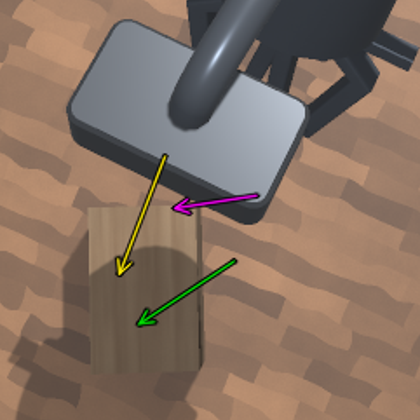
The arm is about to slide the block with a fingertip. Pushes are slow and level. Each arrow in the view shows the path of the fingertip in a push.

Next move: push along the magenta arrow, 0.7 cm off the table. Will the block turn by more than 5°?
Yes
